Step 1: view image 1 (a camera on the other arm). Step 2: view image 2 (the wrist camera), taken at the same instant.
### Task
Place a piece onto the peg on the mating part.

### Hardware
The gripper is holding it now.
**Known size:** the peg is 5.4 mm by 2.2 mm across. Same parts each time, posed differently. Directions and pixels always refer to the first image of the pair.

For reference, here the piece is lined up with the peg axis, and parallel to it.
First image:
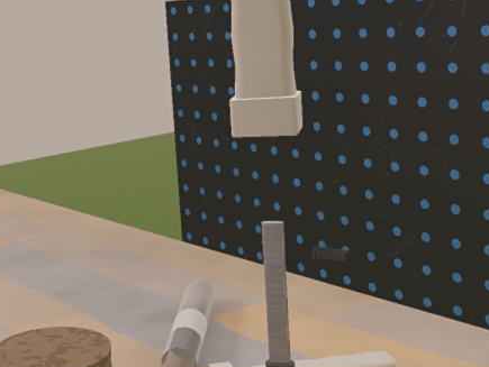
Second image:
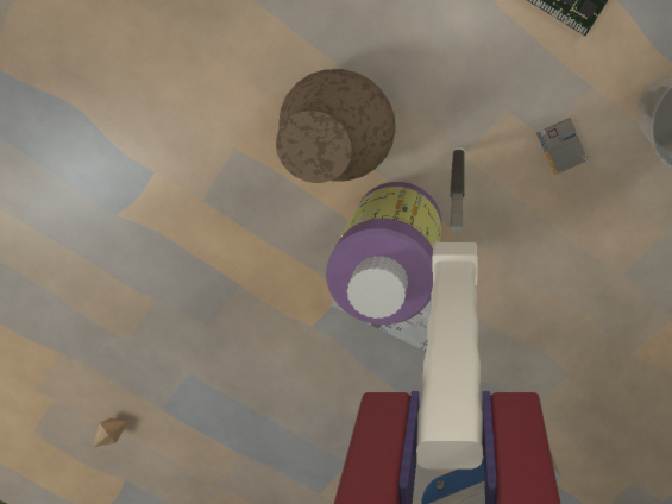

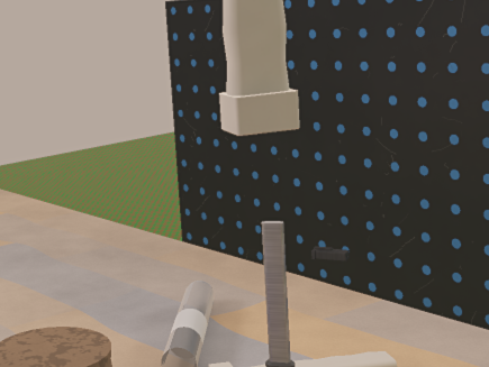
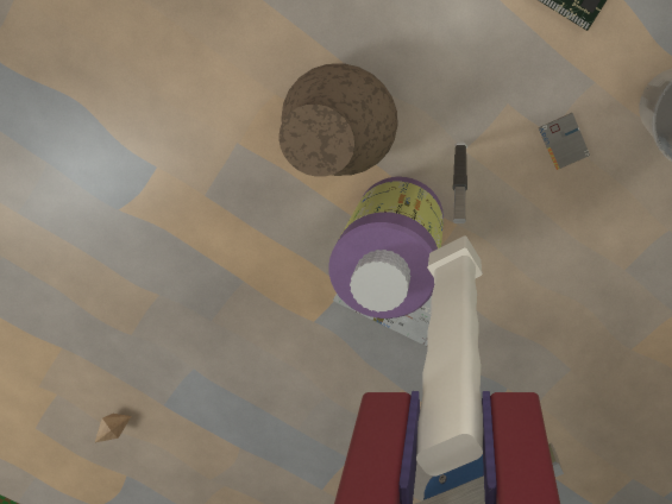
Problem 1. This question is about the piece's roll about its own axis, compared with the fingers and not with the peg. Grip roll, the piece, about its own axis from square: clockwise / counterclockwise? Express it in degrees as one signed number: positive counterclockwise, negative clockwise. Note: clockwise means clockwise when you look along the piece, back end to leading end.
29

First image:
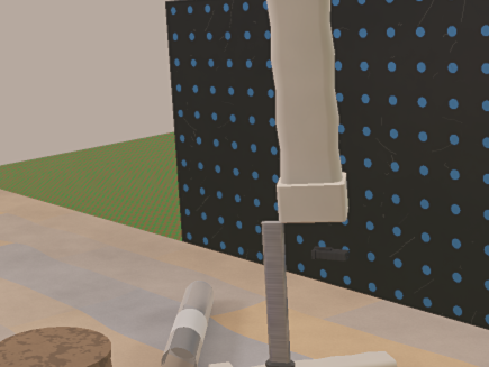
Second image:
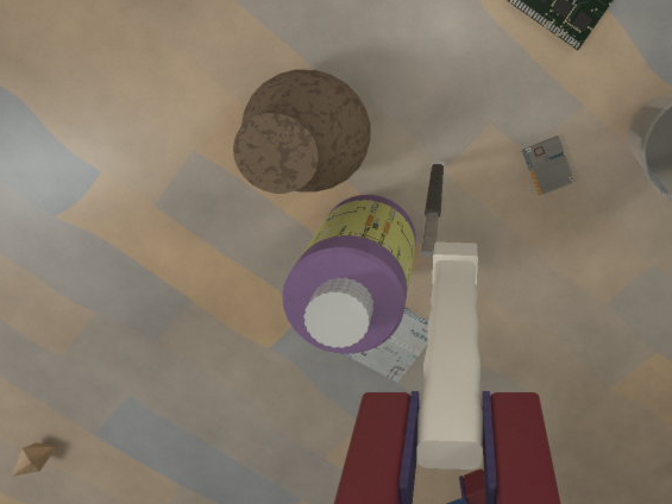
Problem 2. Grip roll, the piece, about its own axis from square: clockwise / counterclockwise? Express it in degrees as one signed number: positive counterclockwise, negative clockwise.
-2
